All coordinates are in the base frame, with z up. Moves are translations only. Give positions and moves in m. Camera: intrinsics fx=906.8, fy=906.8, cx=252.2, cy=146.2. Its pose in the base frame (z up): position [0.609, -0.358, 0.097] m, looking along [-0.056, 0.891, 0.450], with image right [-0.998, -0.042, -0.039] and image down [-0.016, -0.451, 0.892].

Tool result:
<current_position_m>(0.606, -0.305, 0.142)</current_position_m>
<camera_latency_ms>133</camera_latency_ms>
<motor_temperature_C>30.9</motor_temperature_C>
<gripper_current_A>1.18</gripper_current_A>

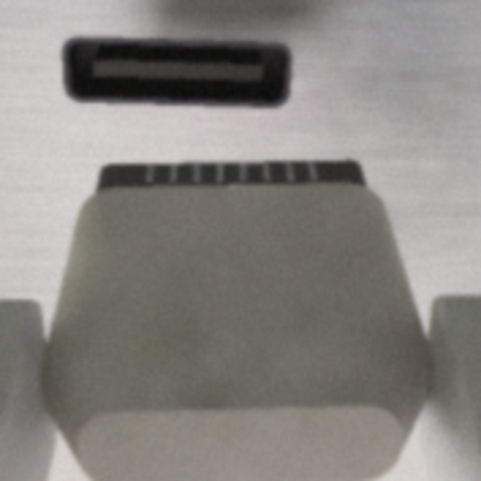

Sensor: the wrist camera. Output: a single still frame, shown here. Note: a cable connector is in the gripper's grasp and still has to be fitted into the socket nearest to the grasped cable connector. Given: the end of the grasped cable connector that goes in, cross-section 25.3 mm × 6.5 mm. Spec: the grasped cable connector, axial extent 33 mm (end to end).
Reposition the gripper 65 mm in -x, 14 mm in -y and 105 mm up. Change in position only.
(-0.065, -0.014, 0.105)
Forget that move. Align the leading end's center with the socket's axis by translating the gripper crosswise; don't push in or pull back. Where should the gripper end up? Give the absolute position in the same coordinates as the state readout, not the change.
(0.613, -0.305, 0.140)
